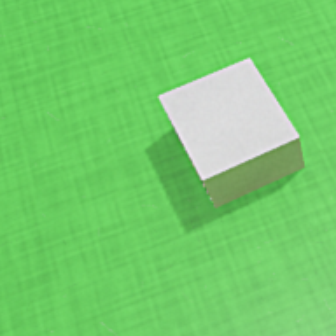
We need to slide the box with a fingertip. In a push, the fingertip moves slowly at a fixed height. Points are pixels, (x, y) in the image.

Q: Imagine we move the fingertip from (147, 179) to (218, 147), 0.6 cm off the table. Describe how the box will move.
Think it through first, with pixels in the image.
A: In the image, it goes mostly right.
The center of mass is at (232, 132). Projected to the push's height, it's at (235, 140).
The push's line passes through the center of mass.
Pushing right, through the center of mass, slides it with almost no turn.
Answer: It slides along with almost no turn.
